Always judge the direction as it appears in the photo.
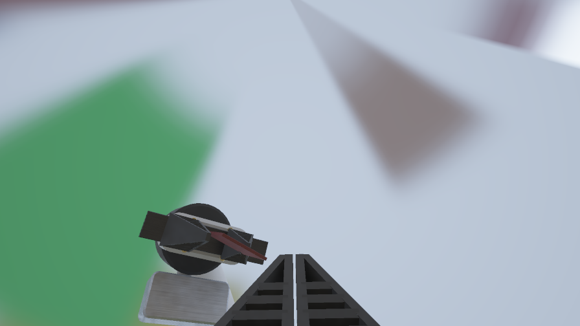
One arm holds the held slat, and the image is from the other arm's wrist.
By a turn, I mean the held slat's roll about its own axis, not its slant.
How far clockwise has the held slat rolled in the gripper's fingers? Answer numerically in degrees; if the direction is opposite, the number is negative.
14

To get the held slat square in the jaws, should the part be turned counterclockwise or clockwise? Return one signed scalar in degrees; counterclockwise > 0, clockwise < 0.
14
